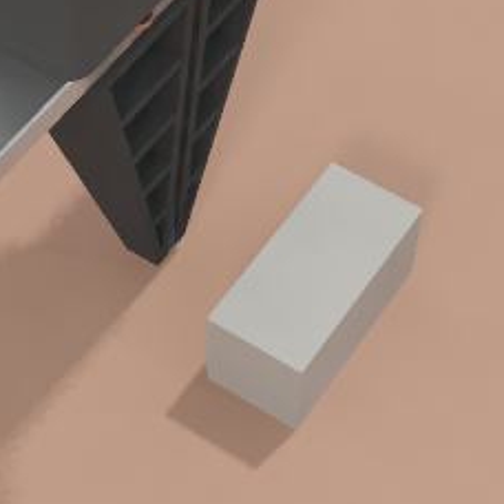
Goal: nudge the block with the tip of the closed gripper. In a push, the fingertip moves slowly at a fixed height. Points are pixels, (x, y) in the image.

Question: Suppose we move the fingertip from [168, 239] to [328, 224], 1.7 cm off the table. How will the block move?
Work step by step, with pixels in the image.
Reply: In the image, it goes mostly right.
The center of mass is at [314, 294]. Projected to the push's height, it's at [315, 282].
The push's line passes above the center of mass.
Pushing right, above the center of mass, turns it clockwise.
Answer: It slides, and turns clockwise by about 25° (seen from above).
